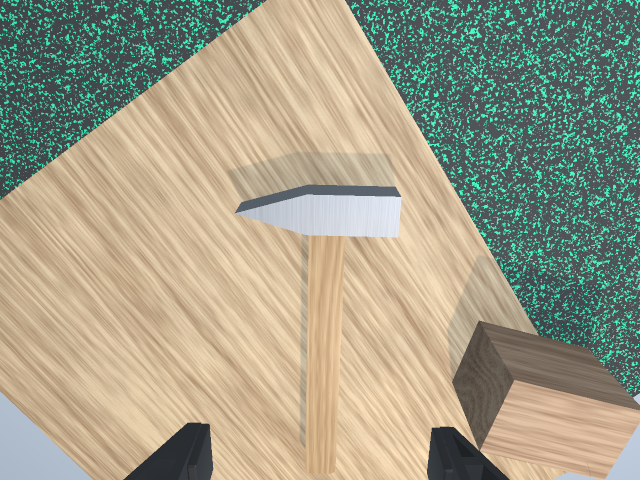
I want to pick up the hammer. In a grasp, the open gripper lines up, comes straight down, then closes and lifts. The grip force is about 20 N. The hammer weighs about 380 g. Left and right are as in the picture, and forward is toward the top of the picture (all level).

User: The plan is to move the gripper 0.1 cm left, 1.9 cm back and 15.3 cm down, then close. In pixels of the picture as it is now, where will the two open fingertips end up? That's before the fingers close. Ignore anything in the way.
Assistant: (269, 281) and (374, 283)

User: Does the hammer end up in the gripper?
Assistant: No.
